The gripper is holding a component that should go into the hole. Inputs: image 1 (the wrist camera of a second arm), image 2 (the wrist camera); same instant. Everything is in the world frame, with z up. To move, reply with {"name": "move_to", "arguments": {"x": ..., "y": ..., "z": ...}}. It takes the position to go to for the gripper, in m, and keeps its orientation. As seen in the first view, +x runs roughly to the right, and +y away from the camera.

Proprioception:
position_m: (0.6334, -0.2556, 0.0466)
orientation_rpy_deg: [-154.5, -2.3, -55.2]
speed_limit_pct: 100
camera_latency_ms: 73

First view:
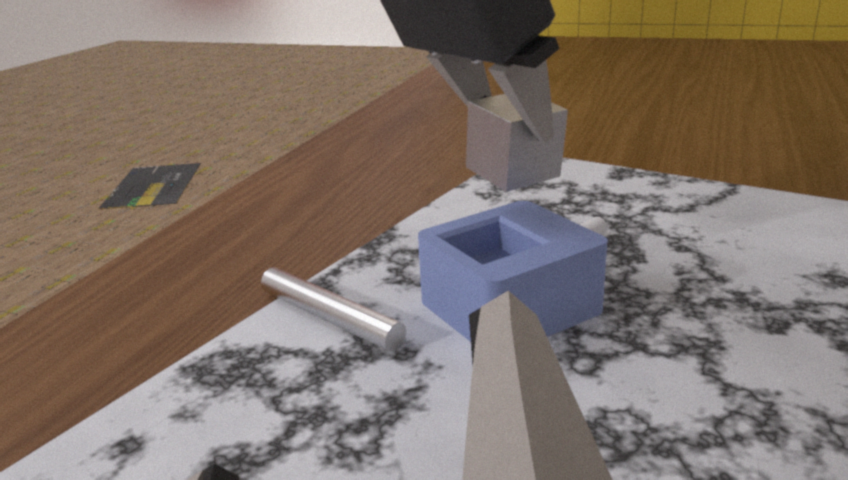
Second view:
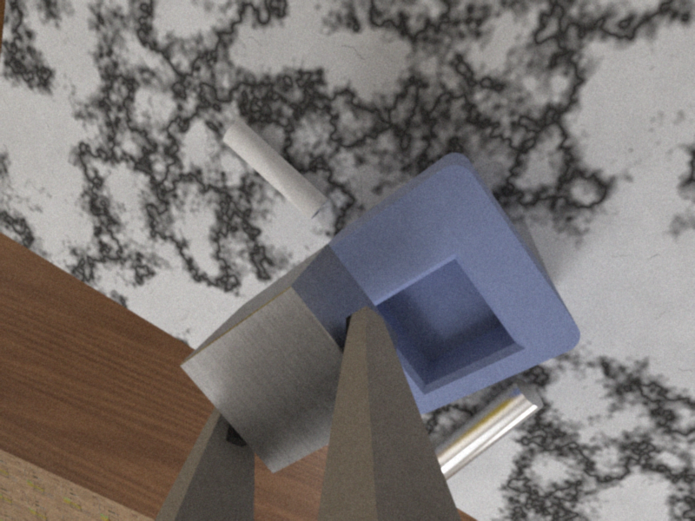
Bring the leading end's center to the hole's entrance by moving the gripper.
{"name": "move_to", "arguments": {"x": 0.6218, "y": -0.2903, "z": 0.0262}}
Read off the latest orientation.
[-154.5, -2.3, -55.2]
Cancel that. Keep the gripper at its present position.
{"name": "move_to", "arguments": {"x": 0.6334, "y": -0.2556, "z": 0.0466}}
